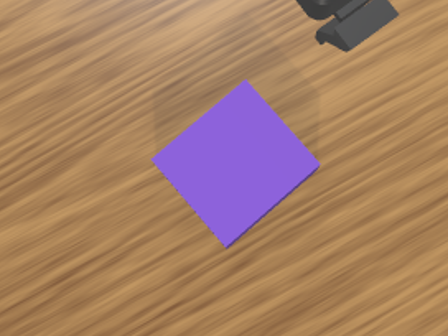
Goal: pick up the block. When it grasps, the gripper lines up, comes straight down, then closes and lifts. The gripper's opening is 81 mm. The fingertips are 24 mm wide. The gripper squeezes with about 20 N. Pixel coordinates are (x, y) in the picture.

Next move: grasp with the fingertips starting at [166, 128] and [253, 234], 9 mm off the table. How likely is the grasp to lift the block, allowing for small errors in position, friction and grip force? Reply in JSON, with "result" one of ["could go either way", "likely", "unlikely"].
{"result": "likely"}
